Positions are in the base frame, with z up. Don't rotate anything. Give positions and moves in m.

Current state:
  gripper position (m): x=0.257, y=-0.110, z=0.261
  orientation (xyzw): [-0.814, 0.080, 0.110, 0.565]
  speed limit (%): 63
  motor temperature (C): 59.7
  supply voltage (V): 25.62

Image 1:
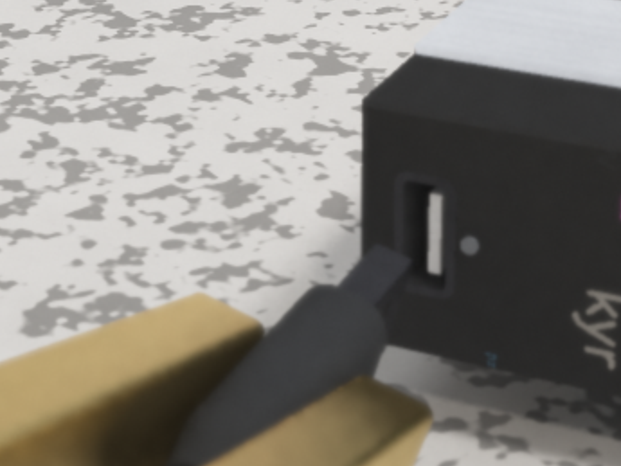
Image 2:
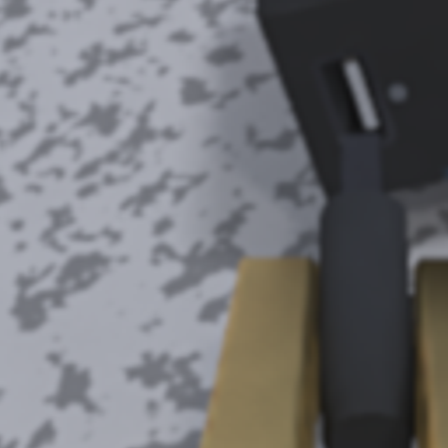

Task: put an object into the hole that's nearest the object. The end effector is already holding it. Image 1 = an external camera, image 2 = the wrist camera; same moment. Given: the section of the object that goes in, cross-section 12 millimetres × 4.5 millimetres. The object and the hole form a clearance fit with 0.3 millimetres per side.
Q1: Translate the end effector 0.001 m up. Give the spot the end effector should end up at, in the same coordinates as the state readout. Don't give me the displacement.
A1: x=0.257, y=-0.110, z=0.262
